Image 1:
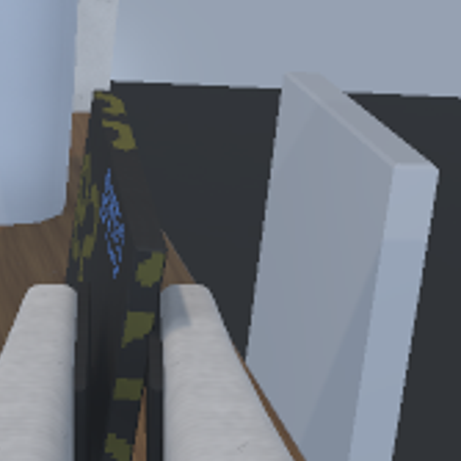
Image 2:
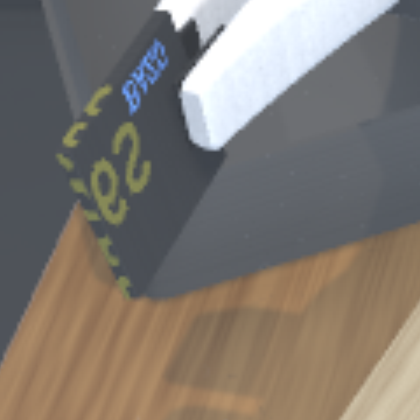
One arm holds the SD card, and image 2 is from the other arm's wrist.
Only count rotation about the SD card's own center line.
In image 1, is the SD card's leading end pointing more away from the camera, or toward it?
away

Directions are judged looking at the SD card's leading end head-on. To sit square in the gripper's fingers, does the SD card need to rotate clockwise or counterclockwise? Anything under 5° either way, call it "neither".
clockwise

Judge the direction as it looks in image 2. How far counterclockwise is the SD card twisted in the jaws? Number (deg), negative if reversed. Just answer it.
8

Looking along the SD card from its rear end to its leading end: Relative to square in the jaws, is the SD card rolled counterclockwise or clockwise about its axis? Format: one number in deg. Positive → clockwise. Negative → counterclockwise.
8

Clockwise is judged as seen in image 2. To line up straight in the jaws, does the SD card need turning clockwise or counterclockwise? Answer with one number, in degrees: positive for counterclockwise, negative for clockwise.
-8
